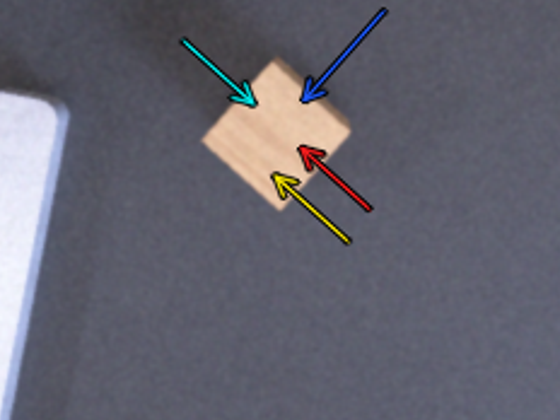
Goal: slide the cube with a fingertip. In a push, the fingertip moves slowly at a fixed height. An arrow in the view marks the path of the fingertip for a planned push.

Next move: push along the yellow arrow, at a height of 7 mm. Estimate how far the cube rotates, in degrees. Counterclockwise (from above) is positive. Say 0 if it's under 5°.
-43
